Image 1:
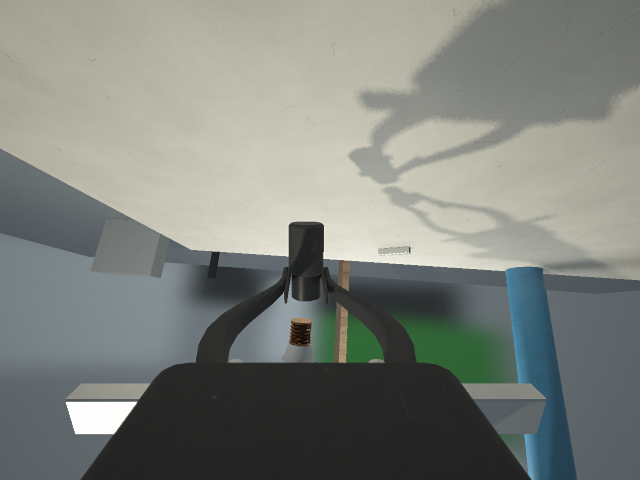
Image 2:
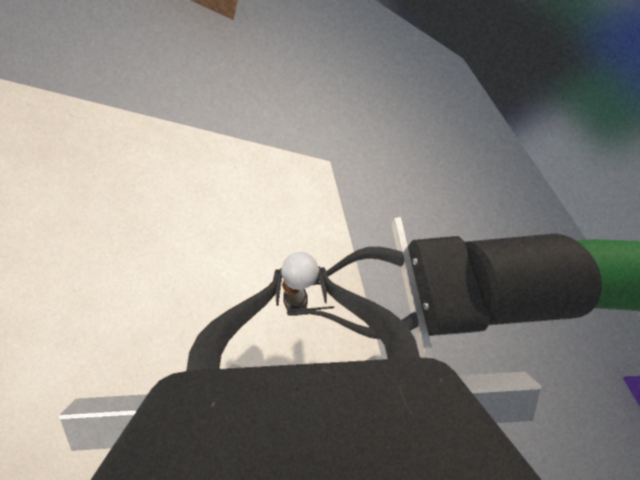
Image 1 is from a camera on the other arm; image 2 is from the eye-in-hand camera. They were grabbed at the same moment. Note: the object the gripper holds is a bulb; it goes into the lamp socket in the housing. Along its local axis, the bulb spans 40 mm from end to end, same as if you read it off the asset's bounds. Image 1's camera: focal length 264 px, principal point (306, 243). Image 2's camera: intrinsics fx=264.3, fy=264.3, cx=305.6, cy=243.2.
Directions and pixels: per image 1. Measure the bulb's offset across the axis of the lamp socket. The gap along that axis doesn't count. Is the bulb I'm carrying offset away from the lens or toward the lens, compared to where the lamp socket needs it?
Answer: It's offset away from the lens.
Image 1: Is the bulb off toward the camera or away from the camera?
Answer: away from the camera
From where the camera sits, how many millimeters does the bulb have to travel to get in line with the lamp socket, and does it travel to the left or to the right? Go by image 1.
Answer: 2.6 mm, to the right
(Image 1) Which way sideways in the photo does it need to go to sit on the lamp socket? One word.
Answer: right
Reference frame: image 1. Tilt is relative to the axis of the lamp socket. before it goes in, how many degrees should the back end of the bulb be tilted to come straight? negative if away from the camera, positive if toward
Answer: -13°
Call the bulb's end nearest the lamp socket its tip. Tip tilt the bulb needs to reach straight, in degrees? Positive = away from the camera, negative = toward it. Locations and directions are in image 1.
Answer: -13°
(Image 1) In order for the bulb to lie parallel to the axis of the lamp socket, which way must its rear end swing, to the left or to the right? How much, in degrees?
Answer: right, 4 degrees
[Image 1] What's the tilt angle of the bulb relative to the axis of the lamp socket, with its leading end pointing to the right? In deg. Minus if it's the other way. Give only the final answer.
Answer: +4
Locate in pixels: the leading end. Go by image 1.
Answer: (301, 320)
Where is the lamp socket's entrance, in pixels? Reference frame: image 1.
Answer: (305, 296)
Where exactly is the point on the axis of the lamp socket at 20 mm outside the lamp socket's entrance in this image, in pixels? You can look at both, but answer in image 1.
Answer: (305, 326)
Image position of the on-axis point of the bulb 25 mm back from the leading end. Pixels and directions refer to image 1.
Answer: (298, 360)
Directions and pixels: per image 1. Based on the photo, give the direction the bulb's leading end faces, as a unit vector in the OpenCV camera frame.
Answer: [0.08, -1.00, 0.04]
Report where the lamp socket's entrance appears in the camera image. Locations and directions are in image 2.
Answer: (294, 294)
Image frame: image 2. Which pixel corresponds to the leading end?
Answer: (291, 285)
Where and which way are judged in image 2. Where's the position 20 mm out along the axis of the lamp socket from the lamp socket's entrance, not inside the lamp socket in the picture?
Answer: (293, 288)
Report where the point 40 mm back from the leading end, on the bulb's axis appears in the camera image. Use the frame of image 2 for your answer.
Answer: (304, 263)
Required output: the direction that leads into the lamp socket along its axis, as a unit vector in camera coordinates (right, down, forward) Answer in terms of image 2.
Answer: [-0.01, 0.39, 0.92]
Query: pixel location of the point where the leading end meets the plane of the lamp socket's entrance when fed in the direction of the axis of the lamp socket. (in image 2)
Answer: (292, 290)
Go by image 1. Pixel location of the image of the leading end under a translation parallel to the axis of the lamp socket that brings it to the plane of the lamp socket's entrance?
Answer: (301, 294)
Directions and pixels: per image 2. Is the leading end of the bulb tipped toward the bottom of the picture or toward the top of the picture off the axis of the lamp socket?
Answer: down
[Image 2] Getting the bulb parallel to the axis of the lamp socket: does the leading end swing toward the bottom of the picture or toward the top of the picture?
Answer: up
